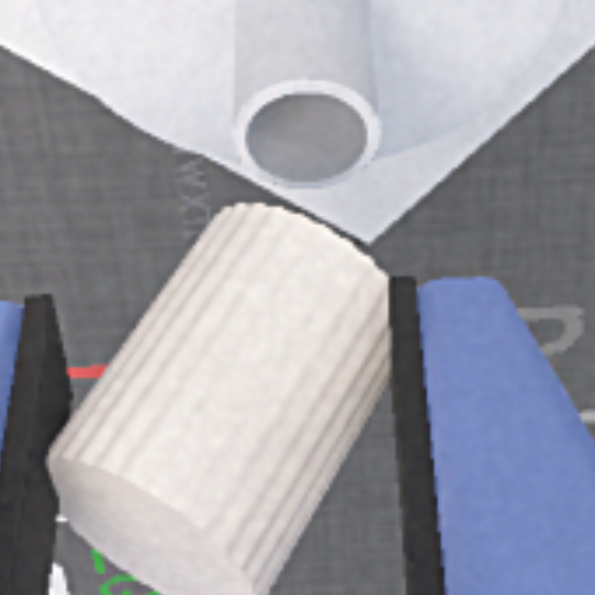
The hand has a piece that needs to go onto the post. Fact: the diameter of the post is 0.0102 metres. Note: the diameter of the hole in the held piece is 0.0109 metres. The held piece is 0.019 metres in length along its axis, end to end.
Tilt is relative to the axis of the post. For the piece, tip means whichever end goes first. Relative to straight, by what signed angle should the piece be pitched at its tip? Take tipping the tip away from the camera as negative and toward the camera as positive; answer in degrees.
-10.4°

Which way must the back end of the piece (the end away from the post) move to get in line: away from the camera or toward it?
Toward it

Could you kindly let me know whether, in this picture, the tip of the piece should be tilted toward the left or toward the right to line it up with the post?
The tip should be tilted toward the left.

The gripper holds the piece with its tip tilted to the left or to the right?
The tip is tilted to the right.

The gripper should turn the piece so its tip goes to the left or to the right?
So the tip goes to the left.
